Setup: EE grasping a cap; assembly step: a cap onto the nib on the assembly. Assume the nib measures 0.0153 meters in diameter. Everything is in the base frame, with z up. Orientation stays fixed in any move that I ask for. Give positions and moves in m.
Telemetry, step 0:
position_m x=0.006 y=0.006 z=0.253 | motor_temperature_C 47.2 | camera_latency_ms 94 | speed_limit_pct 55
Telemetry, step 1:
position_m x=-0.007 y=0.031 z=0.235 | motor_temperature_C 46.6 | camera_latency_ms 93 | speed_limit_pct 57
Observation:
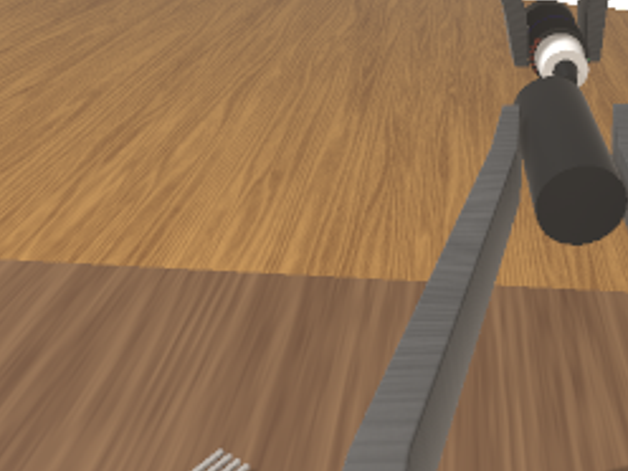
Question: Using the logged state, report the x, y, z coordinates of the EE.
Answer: x=-0.007 y=0.031 z=0.235
